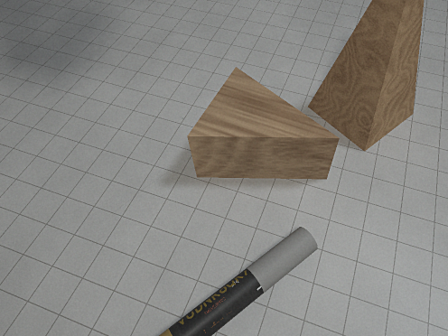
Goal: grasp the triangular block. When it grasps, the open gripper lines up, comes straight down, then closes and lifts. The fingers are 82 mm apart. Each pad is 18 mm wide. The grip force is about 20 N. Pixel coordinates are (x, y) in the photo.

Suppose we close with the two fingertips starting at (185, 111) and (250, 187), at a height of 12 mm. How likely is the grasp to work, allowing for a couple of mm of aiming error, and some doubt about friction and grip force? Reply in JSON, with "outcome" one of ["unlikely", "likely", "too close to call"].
{"outcome": "too close to call"}
